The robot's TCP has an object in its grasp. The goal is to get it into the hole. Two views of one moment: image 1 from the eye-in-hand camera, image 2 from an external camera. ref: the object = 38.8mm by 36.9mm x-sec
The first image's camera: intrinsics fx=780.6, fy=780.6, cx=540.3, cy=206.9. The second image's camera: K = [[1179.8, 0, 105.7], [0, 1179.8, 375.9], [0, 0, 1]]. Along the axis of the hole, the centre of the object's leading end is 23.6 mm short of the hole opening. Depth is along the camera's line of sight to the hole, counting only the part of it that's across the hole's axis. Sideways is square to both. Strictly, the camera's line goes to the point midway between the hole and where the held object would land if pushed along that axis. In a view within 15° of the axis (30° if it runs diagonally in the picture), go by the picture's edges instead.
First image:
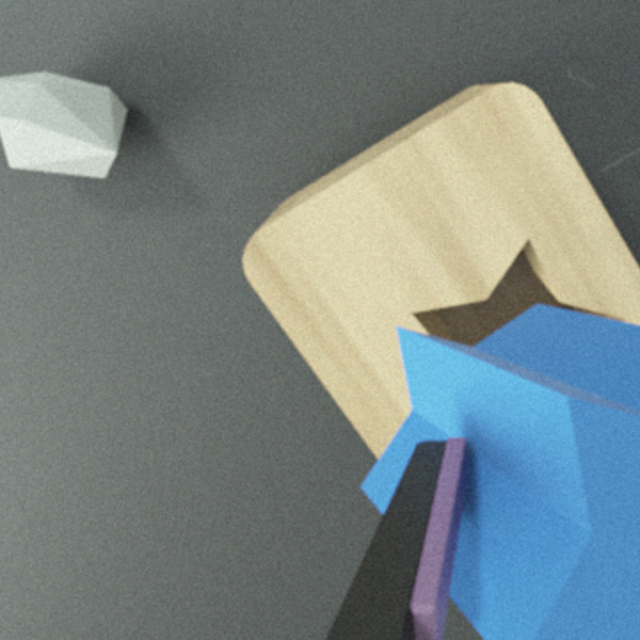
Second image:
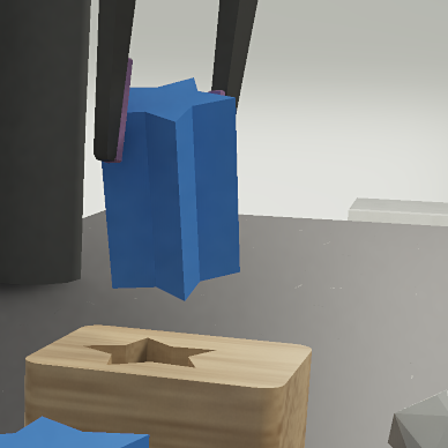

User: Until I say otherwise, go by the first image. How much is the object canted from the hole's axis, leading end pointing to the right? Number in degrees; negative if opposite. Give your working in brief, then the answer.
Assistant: Leading end at [478, 417]
30 mm back along its center line: [570, 471]
If it were straight, that would be at [507, 517]
The difference has a component of 75.7 px to the right
At about 8.22 px/mm, that's 75.7 / 8.22 = 9.2 mm
Its rear end leans asin(9.2 / 30) = 18° that way, so its leading end points to the left
Answer: -18
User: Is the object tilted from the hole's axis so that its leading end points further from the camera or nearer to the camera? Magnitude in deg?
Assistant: 3 degrees further
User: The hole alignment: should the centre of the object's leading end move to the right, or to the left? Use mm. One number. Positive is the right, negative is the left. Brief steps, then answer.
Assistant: Leading end at [478, 417], hole at [519, 350]
Gap along the axis ≈ 23.6 mm
Pushed straight in, it lands at [463, 366]
Its miss has a component of 57.2 px to the left
Scale that way ≈ 5.33 px/mm
Offset = 57.2 / 5.33 = 10.7 mm
Answer: 10.7
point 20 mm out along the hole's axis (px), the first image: [539, 389]
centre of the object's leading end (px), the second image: [172, 271]
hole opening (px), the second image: [149, 352]
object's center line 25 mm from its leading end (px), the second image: [168, 194]
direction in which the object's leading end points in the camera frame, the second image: [0.08, 0.86, 0.51]
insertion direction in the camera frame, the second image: [-0.03, 0.97, 0.24]
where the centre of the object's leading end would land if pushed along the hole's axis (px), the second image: [169, 347]
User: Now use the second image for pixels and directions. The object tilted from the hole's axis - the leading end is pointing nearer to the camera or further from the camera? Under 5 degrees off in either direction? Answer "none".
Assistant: further
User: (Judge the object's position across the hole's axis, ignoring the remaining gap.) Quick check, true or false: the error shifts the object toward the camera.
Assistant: False
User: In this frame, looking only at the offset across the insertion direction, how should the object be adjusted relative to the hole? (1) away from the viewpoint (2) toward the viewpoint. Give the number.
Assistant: 2
